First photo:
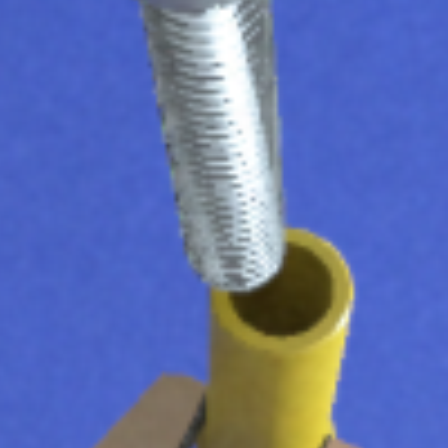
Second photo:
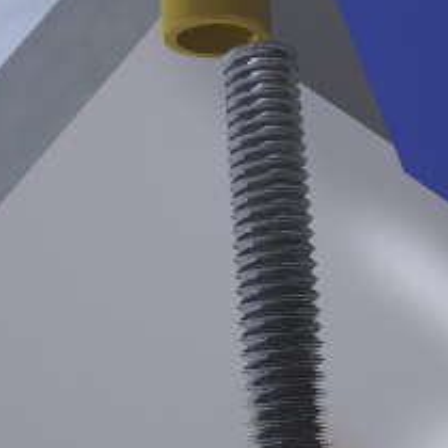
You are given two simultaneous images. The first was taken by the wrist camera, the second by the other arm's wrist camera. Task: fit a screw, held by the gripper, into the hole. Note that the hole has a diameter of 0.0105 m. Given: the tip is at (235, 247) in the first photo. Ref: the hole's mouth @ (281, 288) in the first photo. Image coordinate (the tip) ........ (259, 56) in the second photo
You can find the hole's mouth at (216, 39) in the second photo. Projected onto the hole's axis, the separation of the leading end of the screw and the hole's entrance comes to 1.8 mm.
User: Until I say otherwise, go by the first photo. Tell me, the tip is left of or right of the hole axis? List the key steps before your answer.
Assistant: Tip at (235, 247), hole at (281, 288)
Gap along the axis ≈ 1.8 mm
Pushed straight in, it lands at (235, 256)
Its miss has a component of 48.6 px left
Scale that way ≈ 10.12 px/mm
Offset = 48.6 / 10.12 = 4.8 mm
Answer: Left

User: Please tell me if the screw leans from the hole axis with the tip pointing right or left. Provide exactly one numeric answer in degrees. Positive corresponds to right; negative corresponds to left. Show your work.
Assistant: Tip at (235, 247)
30 mm back along its center line: (217, 95)
If it were straight, that would be at (243, 73)
The difference has a component of 25.0 px left
At about 12.24 px/mm, that's 25.0 / 12.24 = 2.0 mm
Its tail end leans asin(2.0 / 30) = 4° that way, so its tip points right
Answer: 4

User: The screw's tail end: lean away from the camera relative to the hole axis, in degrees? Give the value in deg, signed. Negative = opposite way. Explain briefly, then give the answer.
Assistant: If it were straight, the screw would be seen about 28° from end-on
It's seen about 24° from end-on
Its tail end leans 28 - 24 = 4° toward the camera, so its tip points away from the camera
Answer: -4

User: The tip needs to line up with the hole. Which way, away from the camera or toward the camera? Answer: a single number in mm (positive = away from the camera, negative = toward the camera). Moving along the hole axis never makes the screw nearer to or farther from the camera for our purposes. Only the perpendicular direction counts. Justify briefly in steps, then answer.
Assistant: The first photo: tip at (235, 247), hole at (281, 288)
The second photo: tip at (259, 56), hole at (216, 39)
Let g be the gap along the axis, d the offset away from the first photo's camera, and s the offset to the right in the first photo
s ≈ -4.8 mm
In the first photo it looks 3.5 mm out along the axis: 0.45 g + 0.89 d + 0.03 s = 3.5
In the second photo it looks 2.2 mm out along the axis: 0.93 g + 0.35 d + 0.12 s = 2.2
Solving: g = 1.8 mm, d = 3.2 mm
Answer: -3.2

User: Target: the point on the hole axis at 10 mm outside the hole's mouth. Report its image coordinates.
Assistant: (286, 240)

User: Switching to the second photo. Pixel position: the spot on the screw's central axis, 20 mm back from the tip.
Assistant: (270, 205)

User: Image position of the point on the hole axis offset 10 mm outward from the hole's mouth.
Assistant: (217, 114)

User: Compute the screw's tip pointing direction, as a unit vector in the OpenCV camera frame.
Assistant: [-0.05, -0.94, 0.33]

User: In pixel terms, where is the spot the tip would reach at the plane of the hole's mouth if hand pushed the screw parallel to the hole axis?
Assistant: (259, 43)

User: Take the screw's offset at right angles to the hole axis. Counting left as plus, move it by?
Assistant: 5.5 mm

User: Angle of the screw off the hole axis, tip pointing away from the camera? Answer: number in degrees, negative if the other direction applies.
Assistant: 5

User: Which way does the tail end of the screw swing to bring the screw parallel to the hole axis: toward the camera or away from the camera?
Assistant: Away
